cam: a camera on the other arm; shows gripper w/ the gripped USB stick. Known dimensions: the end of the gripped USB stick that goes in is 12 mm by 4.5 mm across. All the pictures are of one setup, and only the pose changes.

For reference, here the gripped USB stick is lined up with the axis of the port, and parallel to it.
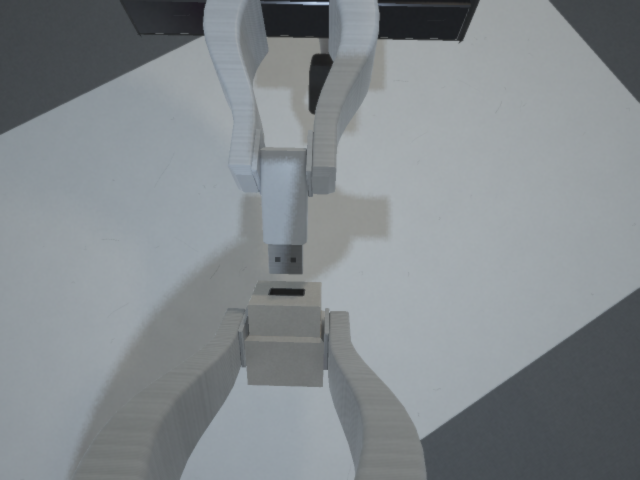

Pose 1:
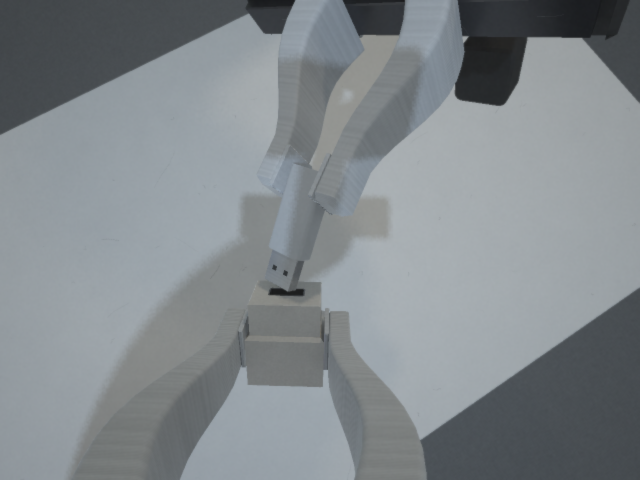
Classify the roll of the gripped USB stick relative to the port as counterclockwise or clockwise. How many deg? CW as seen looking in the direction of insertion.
clockwise, 35 degrees
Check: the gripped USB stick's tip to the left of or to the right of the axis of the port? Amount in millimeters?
left, 2.5 mm
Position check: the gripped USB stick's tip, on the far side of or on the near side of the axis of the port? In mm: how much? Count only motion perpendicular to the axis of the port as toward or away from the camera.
far side, 0.4 mm
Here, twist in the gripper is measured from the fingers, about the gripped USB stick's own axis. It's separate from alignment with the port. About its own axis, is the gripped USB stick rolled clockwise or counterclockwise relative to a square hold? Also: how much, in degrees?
clockwise, 1 degree
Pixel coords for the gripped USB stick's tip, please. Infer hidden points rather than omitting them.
[279, 284]
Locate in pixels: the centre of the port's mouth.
[286, 292]
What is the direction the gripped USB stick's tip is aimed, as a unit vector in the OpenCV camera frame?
[-0.29, 0.94, 0.17]

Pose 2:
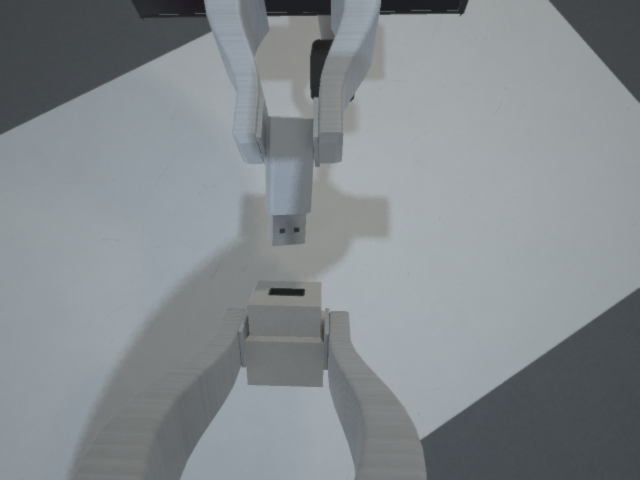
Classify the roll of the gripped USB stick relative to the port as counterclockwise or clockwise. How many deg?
counterclockwise, 22 degrees
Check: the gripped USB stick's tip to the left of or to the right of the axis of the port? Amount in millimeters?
right, 0.5 mm
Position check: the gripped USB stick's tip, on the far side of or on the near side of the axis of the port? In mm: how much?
far side, 4.1 mm
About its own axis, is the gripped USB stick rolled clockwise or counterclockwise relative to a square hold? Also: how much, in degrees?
counterclockwise, 22 degrees
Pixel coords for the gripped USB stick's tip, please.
[287, 243]
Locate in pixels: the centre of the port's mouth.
[286, 292]
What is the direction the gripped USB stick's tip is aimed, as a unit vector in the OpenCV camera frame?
[-0.06, 0.93, 0.37]

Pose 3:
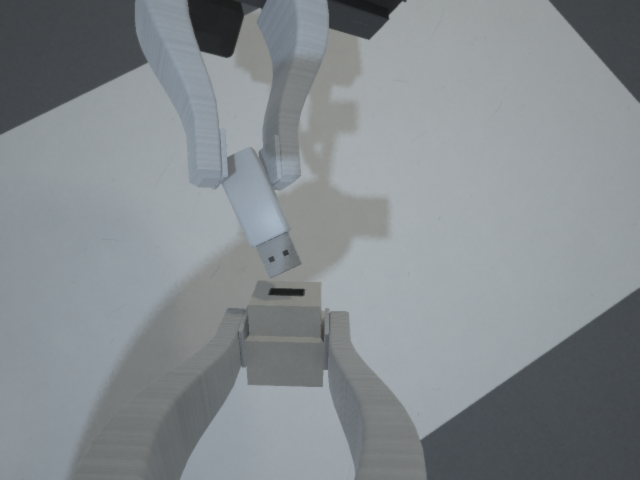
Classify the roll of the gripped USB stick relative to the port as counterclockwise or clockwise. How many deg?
counterclockwise, 2 degrees
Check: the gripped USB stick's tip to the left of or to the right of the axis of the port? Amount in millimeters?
right, 0.1 mm
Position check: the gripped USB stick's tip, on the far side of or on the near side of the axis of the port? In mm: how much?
near side, 4.4 mm
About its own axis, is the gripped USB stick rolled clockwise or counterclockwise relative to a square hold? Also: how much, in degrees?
clockwise, 35 degrees
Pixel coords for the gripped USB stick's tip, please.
[286, 270]
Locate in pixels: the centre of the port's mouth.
[286, 292]
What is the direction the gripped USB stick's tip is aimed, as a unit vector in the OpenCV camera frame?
[0.42, 0.91, 0.00]
